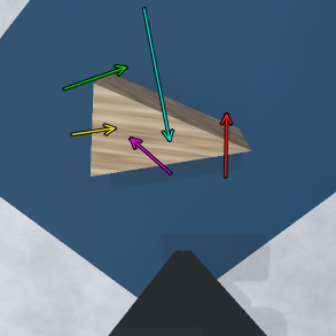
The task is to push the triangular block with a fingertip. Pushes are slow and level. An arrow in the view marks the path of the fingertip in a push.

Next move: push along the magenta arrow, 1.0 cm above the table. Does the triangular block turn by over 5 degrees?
Yes.
